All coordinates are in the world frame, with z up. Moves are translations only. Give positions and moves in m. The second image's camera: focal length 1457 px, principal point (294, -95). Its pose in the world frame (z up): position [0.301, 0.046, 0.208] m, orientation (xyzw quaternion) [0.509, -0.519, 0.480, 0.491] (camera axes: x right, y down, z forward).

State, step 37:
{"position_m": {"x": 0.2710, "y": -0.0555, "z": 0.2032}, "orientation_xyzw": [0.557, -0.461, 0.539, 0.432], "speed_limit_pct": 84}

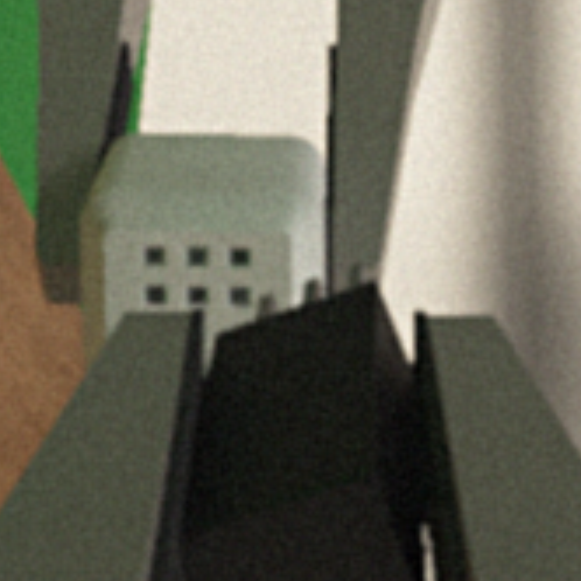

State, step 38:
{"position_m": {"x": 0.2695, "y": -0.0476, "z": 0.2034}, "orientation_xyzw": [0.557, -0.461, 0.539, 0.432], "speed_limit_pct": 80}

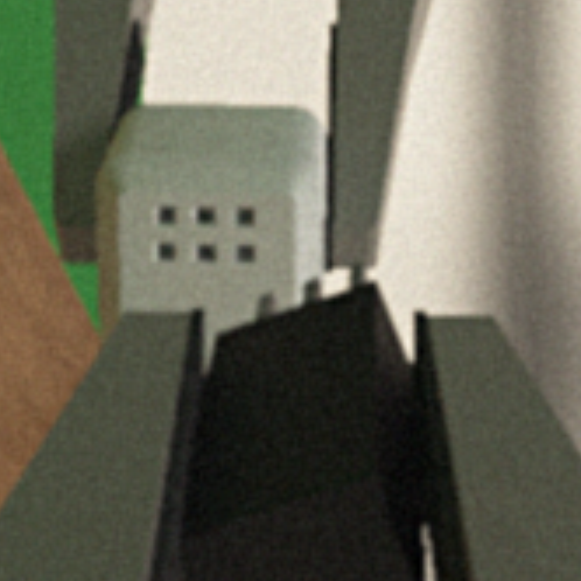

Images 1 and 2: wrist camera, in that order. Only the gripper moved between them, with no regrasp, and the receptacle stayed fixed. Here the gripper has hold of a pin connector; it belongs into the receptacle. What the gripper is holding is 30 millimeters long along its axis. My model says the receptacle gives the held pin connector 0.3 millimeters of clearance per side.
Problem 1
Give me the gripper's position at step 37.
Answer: {"x": 0.2710, "y": -0.0555, "z": 0.2032}
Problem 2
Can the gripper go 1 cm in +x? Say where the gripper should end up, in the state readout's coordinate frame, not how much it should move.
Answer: {"x": 0.2795, "y": -0.0476, "z": 0.2034}
